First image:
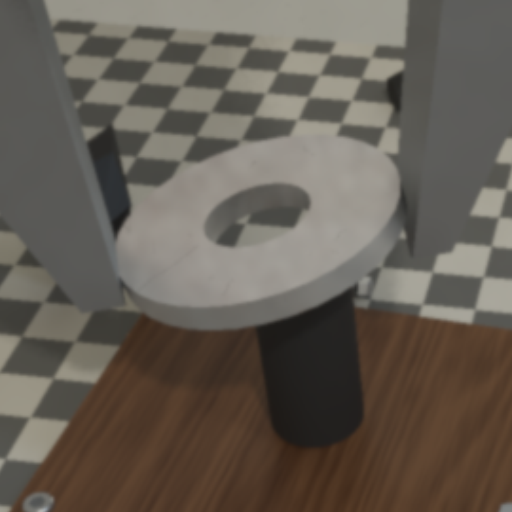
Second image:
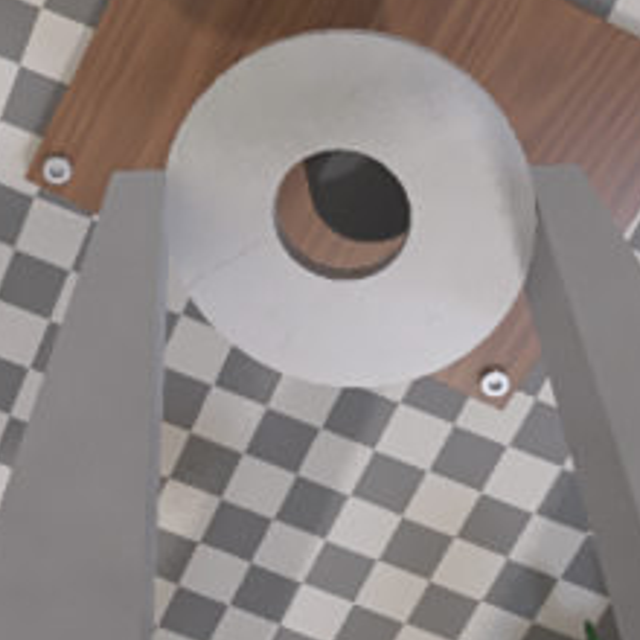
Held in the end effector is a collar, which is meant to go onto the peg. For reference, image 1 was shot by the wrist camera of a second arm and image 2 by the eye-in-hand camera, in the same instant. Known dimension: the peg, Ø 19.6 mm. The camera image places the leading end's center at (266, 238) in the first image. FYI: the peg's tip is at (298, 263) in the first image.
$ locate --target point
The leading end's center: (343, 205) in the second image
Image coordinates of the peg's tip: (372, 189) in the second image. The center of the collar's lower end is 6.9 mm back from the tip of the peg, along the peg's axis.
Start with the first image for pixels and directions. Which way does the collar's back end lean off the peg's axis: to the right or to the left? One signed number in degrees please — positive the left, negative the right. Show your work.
Leading end at (266, 238)
10 mm back along its center line: (249, 193)
If it were straight, that would be at (259, 193)
The difference has a component of 10.3 px to the left
At about 5.63 px/mm, that's 10.3 / 5.63 = 1.8 mm
Its back end leans asin(1.8 / 10) = 10° that way, so its leading end points to the right
Answer: 10

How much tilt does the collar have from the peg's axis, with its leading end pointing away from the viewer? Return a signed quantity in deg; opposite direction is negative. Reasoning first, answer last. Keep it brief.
Leading end at (266, 238)
10 mm back along its center line: (249, 193)
If it were straight, that would be at (259, 193)
The difference has a component of 1.9 px away from the viewer
At about 3.11 px/mm, that's 1.9 / 3.11 = 0.6 mm
Its back end leans asin(0.6 / 10) = 3° that way, so its leading end points toward the viewer
Answer: -3
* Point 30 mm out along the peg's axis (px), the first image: (280, 126)
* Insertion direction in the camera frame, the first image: [-0.01, 0.73, 0.68]
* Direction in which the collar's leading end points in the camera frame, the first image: [0.18, 0.73, 0.65]
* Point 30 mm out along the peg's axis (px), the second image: (403, 271)
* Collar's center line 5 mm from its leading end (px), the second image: (341, 215)
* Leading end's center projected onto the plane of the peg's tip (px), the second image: (339, 188)
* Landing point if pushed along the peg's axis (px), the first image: (270, 267)
